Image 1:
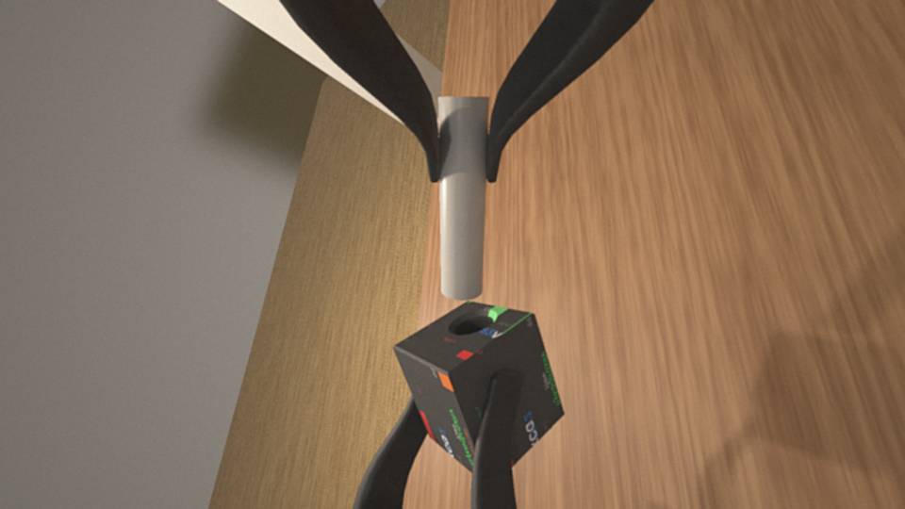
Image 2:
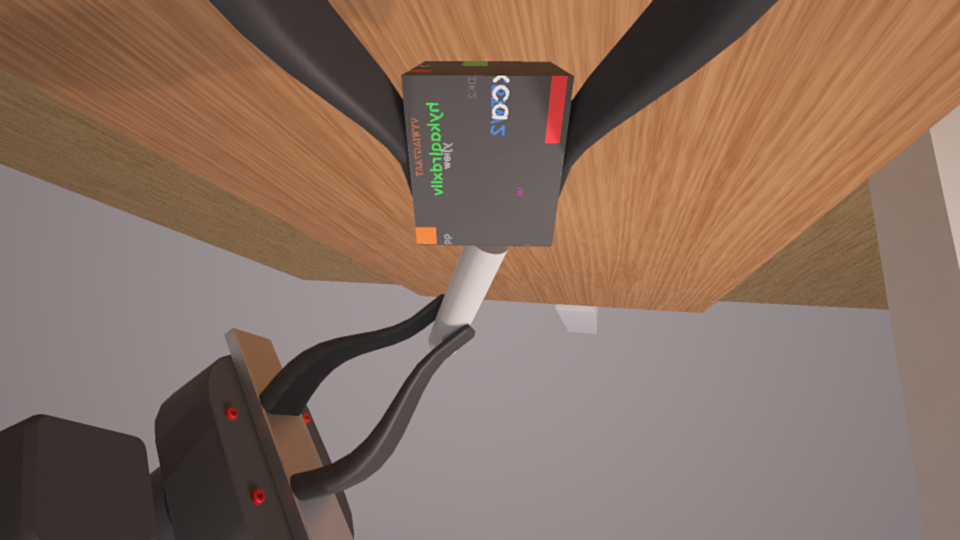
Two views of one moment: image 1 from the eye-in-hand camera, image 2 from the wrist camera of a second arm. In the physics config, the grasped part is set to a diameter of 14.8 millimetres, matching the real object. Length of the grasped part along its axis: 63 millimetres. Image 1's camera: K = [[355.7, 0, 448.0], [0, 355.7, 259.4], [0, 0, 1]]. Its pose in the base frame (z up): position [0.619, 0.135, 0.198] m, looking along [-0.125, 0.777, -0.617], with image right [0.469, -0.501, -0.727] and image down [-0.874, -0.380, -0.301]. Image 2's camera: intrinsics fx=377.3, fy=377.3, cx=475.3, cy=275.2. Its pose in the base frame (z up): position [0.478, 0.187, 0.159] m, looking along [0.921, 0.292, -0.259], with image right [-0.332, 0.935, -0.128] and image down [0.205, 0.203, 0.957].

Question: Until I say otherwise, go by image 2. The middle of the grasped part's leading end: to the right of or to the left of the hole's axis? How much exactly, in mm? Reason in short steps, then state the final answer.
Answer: Leading end at (489, 239), hole at (484, 210)
Gap along the axis ≈ 11.8 mm
Pushed straight in, it lands at (489, 208)
Its miss has a component of 5.6 px to the right
Scale that way ≈ 2.99 px/mm
Offset = 5.6 / 2.99 = 1.9 mm
So: 1.9 mm right

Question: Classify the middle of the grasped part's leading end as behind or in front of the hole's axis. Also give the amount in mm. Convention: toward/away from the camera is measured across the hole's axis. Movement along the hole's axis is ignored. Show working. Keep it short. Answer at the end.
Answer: Image 2: leading end at (489, 239), hole at (484, 210)
Image 1: leading end at (461, 290), hole at (472, 321)
Let g be the gap along the axis, d the offset away from image 2's camera, and s the offset to the right in image 2
s ≈ 1.9 mm
In image 2 it looks 10.3 mm out along the axis: 0.91 g - 0.41 d = 10.3
In image 1 it looks 0.1 mm across the axis (right is positive): 0.85 d - 0.53 s = 0.1
Solving: g = 11.9 mm, d = 1.3 mm
So: 1.3 mm behind

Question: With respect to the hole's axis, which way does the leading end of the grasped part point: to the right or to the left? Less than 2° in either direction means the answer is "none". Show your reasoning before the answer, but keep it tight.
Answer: Leading end at (489, 239)
50 mm back along its center line: (451, 324)
If it were straight, that would be at (486, 343)
The difference has a component of 35.9 px to the left
At about 2.31 px/mm, that's 35.9 / 2.31 = 15.5 mm
Its rear end leans asin(15.5 / 50) = 18° that way, so its leading end points to the right
So: Right

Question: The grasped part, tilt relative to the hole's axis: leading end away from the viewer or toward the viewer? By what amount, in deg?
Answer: 10° toward
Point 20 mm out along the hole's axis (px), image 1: (454, 271)
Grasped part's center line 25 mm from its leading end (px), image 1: (462, 223)
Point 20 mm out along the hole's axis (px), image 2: (483, 261)
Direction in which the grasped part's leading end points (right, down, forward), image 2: [0.31, -0.68, -0.66]
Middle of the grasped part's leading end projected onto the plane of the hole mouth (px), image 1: (471, 319)
